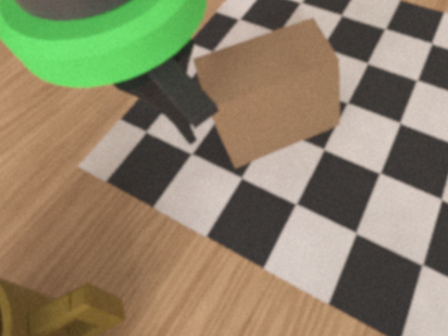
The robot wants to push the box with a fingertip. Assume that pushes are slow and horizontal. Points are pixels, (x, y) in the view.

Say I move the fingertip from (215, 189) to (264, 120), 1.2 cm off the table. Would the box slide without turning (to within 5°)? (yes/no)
no
